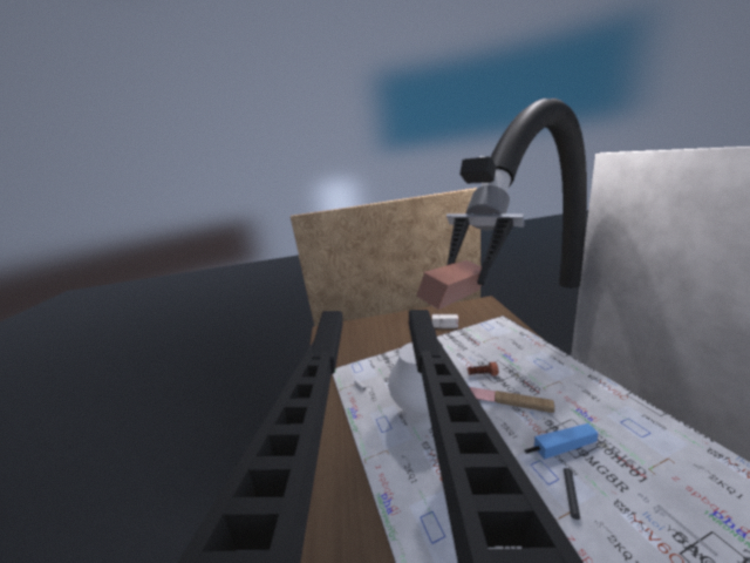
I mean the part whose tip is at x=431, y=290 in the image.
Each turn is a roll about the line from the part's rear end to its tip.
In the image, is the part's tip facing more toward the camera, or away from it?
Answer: Toward
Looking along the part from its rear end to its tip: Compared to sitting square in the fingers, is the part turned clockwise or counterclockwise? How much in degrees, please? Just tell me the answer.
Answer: 19° counterclockwise
